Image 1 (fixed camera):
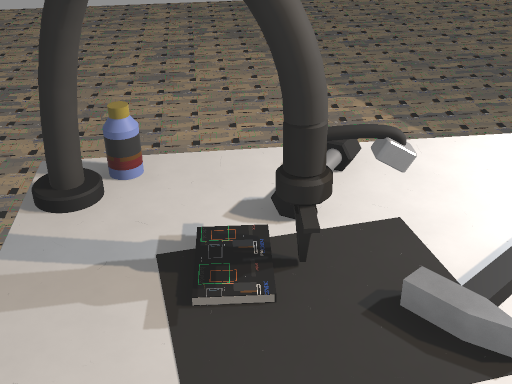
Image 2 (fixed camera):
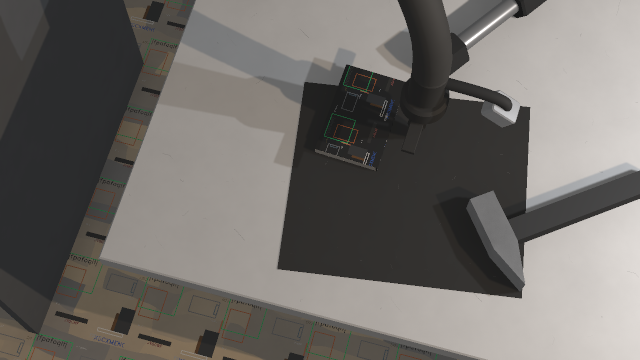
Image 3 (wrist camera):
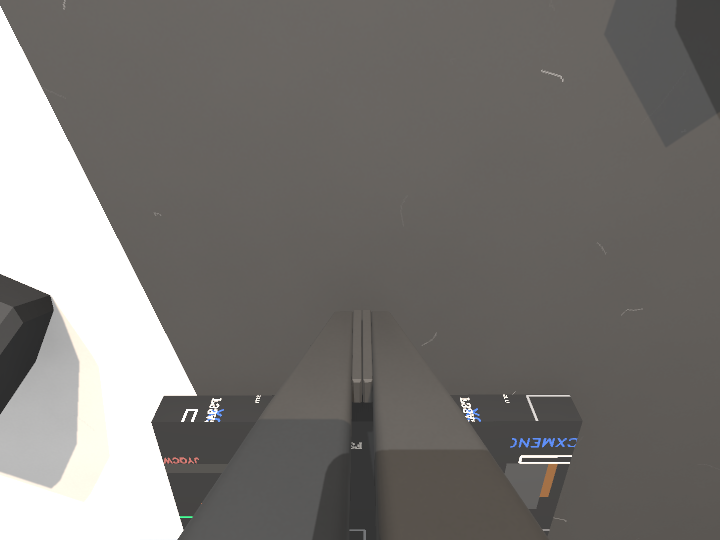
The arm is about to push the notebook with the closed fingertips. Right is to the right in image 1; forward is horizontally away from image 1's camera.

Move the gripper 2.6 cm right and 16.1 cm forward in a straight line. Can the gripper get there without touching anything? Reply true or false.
false
